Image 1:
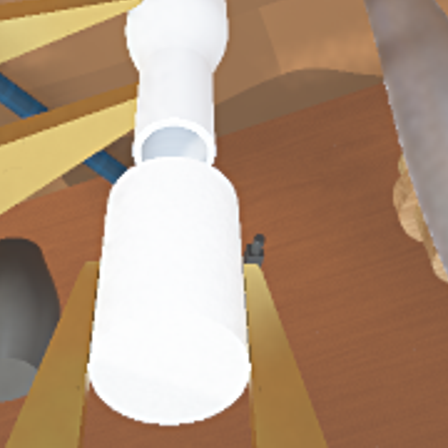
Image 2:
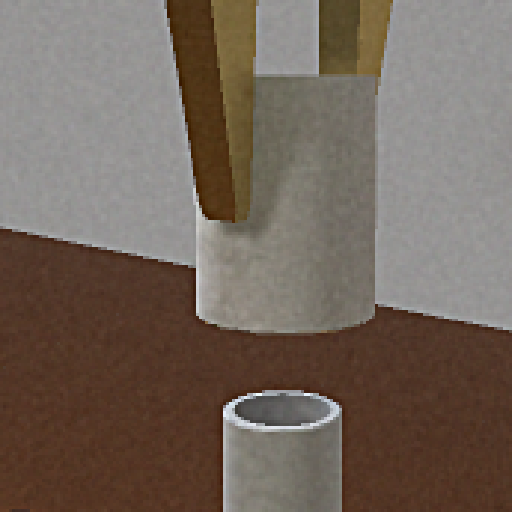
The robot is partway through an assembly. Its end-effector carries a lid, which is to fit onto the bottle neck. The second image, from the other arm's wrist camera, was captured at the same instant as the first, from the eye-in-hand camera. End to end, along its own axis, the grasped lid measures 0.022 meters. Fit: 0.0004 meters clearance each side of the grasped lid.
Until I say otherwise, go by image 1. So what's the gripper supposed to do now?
It's lined up and straight, so push it straight on.
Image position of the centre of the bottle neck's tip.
[174, 153]
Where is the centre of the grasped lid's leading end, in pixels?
[173, 206]
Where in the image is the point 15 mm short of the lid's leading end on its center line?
[170, 307]
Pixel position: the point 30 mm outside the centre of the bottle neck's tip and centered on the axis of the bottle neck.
[169, 350]
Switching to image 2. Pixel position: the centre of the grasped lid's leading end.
[286, 313]
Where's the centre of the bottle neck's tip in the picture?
[282, 408]
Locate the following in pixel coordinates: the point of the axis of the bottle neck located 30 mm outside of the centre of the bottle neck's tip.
[282, 97]
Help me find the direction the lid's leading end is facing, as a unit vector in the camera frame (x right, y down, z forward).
[0.00, 0.99, 0.12]
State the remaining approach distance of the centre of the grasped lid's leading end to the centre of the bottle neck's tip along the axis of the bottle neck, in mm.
9 mm
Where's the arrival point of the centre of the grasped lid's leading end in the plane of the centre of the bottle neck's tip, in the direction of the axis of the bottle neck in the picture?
[286, 409]
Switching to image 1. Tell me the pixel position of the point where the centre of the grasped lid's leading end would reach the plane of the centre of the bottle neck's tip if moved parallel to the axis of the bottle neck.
[174, 155]
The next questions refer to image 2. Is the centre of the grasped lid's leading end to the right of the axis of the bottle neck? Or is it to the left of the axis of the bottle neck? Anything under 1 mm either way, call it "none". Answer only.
none
